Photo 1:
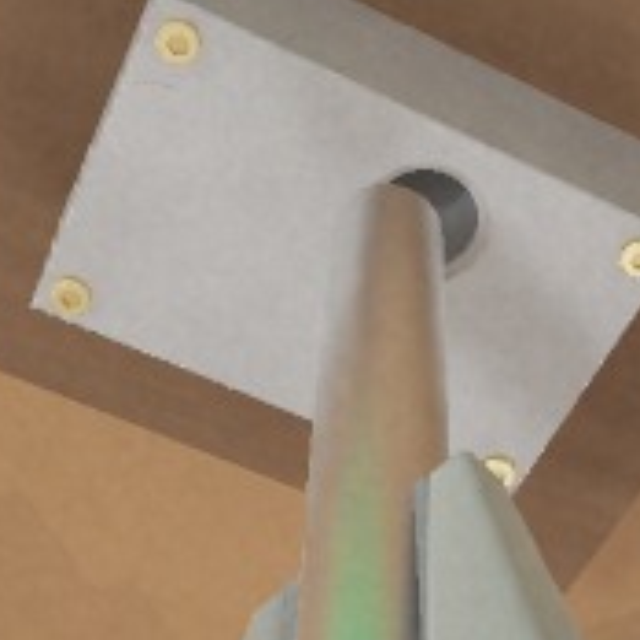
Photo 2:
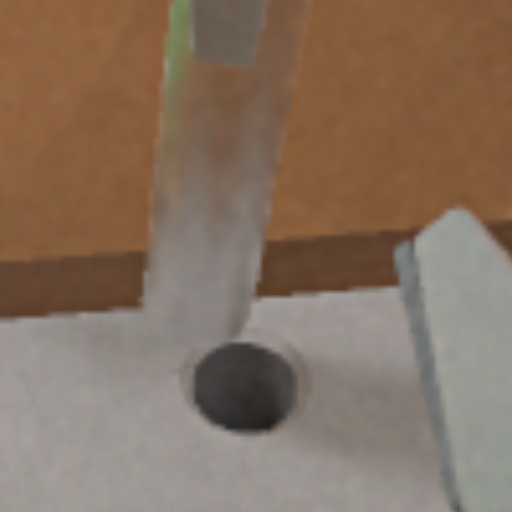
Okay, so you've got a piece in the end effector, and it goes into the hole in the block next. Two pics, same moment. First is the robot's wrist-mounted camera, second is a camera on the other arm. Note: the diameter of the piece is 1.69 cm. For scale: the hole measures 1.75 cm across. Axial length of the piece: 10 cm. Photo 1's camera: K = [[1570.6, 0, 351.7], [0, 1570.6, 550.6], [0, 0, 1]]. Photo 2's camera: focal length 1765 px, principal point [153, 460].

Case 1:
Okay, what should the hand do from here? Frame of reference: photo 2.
Shift the piece 10 mm to the right and 1 mm nearer to the camera. Then slide it straight in.
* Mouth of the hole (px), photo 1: [424, 225]
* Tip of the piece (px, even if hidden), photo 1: [385, 230]
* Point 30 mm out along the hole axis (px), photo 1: [429, 320]
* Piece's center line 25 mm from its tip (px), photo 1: [383, 319]
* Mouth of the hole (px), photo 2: [245, 380]
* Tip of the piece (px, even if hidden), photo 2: [195, 308]
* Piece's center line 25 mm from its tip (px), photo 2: [210, 210]
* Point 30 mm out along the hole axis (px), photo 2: [266, 268]
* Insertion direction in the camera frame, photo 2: [-0.06, 0.51, 0.86]
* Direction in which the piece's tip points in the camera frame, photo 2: [-0.06, 0.48, 0.88]
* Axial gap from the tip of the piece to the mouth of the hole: 16 mm
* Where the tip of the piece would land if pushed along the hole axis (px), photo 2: [188, 366]
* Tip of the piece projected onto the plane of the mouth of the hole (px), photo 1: [384, 183]
